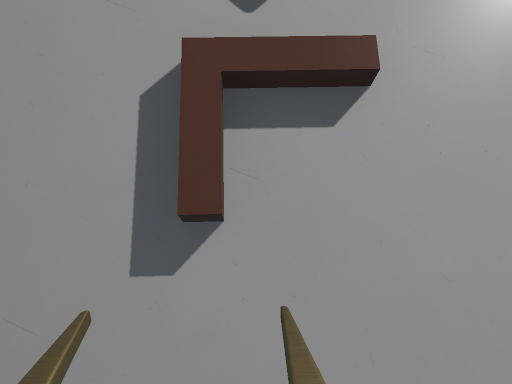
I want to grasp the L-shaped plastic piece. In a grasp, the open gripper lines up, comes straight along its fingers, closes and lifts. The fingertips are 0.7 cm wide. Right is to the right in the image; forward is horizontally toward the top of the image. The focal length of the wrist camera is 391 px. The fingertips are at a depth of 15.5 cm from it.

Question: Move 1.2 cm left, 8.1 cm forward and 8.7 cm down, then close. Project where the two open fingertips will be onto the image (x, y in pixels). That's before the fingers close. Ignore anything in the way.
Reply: (137, 183) and (250, 181)

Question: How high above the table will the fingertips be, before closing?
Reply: 1.4 cm

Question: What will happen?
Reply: It's held firmly, and lifts cleanly.

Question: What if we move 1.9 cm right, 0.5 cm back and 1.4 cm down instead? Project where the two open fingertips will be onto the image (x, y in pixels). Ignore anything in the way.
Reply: (146, 327) and (321, 323)

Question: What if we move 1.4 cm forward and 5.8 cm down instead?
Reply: (134, 285) and (271, 282)

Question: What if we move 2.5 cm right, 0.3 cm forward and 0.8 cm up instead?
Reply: (150, 309) and (348, 304)

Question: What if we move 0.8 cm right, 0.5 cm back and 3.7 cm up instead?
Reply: (66, 338) and (316, 332)
